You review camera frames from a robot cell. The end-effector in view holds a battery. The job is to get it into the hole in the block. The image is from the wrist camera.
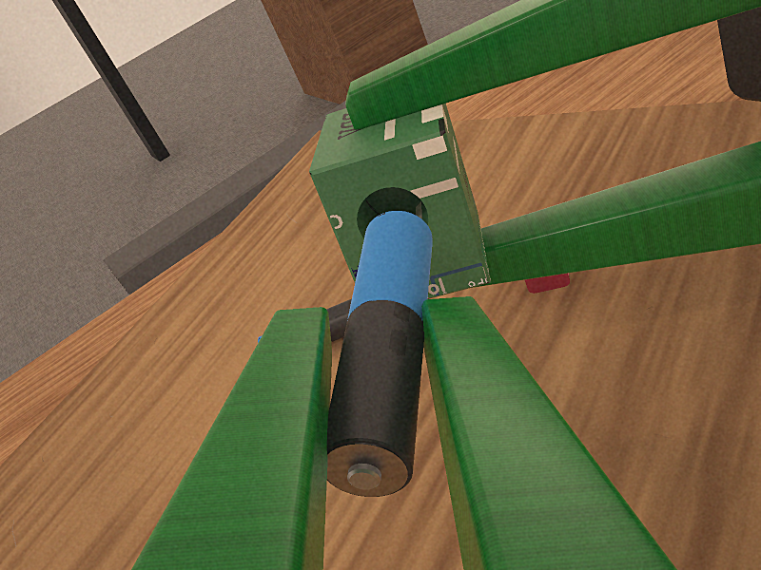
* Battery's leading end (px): (399, 237)
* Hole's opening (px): (392, 220)
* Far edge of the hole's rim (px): (391, 251)
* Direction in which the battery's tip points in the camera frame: [0.09, -0.63, 0.77]

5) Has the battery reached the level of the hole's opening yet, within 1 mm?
No
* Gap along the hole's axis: 12.0 mm
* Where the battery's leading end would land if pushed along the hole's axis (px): (399, 205)

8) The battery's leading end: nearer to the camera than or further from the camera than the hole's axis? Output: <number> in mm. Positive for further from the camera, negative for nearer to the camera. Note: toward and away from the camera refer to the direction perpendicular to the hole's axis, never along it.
-2.9

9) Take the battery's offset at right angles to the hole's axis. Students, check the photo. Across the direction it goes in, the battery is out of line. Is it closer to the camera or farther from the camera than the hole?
Closer

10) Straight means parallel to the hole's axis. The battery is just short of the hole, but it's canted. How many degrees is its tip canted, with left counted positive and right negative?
-4°

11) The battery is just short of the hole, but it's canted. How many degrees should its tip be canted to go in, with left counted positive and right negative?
+4°

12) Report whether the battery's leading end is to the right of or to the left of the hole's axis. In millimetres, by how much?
Right, 1.1 mm

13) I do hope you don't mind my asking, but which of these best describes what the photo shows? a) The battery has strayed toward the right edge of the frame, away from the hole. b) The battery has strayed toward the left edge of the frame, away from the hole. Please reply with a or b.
a

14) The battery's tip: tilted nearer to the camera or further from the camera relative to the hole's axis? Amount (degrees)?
Nearer, 9°
